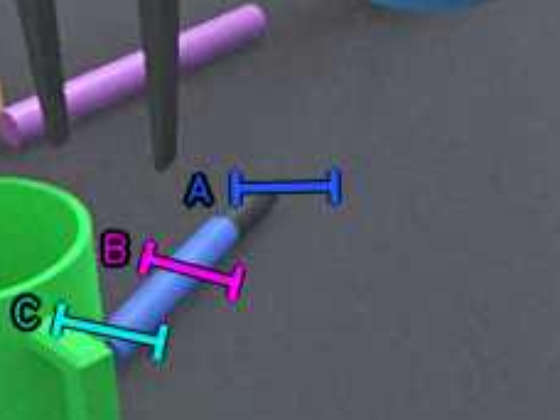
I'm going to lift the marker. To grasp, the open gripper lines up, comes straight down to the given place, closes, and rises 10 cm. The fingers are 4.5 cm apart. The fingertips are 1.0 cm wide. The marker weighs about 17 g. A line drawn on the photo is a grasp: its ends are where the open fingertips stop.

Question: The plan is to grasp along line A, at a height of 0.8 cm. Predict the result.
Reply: A finger catches its edge, and pushes it aside.
